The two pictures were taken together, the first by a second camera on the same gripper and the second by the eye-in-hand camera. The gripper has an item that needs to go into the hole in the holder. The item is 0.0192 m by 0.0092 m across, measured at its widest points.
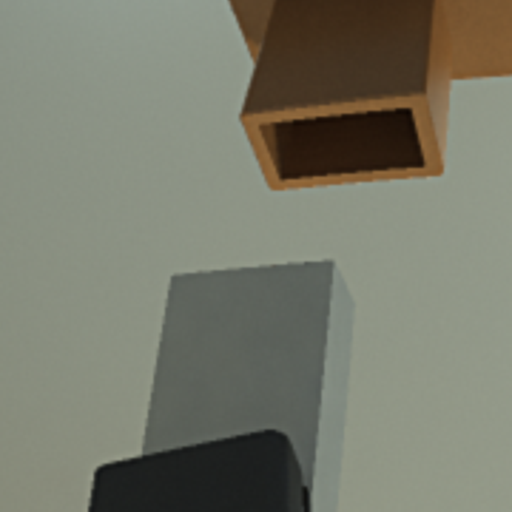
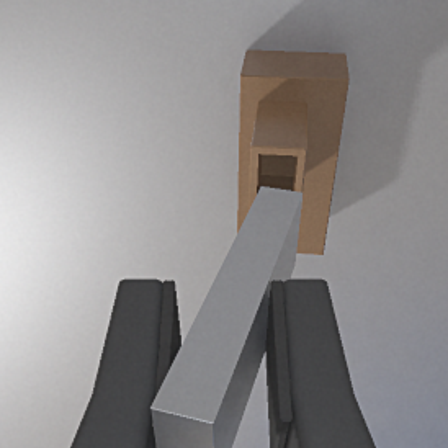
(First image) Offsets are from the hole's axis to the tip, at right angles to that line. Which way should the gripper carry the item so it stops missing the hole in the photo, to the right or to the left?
It should carry it to the right.
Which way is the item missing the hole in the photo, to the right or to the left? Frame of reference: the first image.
It's missing it to the left.
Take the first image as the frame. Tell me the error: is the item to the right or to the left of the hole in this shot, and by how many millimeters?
To the left, 5.9 millimeters
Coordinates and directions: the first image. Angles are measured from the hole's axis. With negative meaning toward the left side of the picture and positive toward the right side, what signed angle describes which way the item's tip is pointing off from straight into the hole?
-4°
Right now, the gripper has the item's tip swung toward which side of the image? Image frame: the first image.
Left
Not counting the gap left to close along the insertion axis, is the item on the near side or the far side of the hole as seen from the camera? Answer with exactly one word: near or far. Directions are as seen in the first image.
far
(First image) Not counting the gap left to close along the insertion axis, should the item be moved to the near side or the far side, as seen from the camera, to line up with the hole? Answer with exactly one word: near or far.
near
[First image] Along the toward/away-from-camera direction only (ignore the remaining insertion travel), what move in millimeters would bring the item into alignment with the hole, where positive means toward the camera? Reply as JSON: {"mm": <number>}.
{"mm": 1.0}
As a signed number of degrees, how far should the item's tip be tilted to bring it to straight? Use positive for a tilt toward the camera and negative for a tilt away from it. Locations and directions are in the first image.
-10°
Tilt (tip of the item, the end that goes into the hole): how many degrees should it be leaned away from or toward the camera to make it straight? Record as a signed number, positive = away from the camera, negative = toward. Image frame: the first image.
10°
